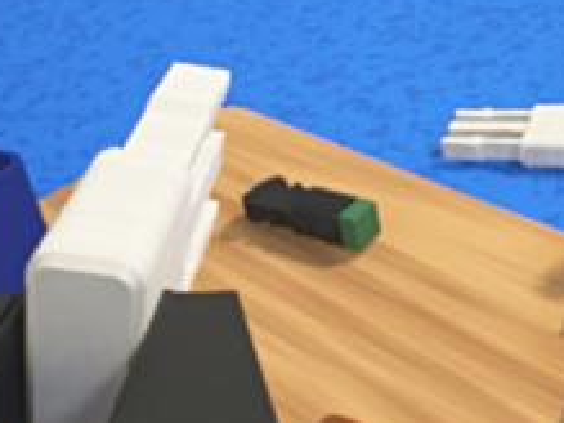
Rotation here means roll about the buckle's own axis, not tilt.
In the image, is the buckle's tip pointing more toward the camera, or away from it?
away
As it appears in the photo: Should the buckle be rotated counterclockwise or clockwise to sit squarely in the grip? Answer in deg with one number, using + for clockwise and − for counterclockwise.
-11
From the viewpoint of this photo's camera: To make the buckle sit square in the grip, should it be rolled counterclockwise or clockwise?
counterclockwise
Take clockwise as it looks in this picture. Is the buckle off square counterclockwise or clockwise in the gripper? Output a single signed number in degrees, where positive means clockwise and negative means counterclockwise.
11
